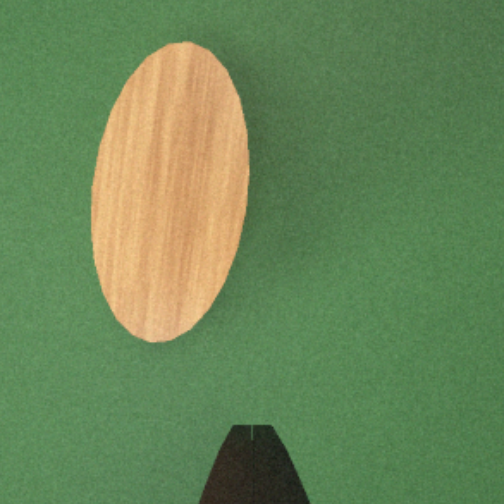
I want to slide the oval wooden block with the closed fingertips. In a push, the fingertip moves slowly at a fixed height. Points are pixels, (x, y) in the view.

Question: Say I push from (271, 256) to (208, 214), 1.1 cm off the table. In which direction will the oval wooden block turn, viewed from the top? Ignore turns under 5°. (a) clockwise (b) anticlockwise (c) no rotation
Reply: c
